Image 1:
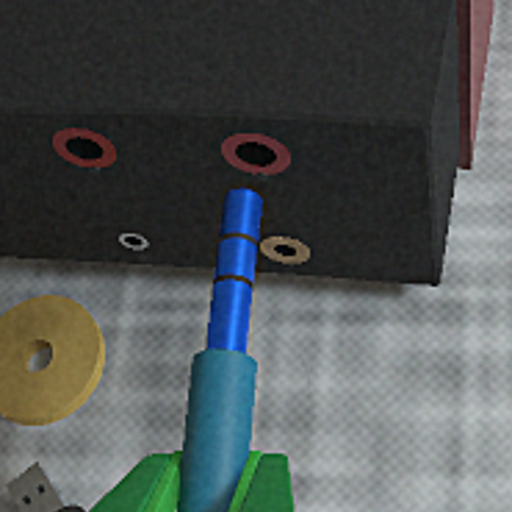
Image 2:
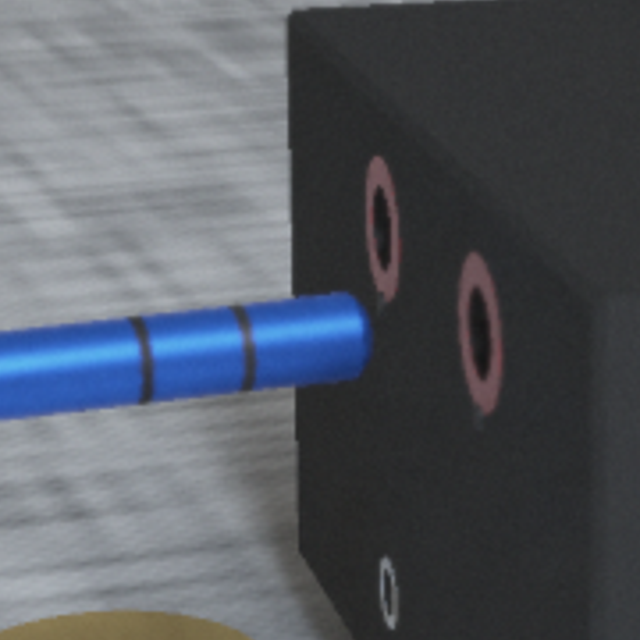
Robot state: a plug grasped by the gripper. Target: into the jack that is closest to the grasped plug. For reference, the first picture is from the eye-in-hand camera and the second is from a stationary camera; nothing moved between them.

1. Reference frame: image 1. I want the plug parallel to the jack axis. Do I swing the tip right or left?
right
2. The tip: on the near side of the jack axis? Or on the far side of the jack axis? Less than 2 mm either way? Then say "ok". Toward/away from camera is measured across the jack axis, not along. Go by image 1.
ok
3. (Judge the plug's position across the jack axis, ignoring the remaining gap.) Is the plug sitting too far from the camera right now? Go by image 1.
No
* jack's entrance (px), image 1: (255, 154)
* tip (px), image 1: (243, 195)
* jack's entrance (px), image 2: (480, 333)
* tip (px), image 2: (362, 334)
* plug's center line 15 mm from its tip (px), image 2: (163, 357)
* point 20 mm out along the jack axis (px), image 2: (212, 355)
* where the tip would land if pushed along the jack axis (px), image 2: (480, 325)
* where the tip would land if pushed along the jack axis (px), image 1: (255, 151)
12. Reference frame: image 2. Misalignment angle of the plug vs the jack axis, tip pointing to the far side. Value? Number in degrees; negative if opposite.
6
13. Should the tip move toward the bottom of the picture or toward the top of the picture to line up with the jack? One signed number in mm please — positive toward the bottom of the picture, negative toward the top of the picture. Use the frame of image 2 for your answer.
1
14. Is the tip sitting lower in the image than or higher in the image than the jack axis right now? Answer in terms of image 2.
higher
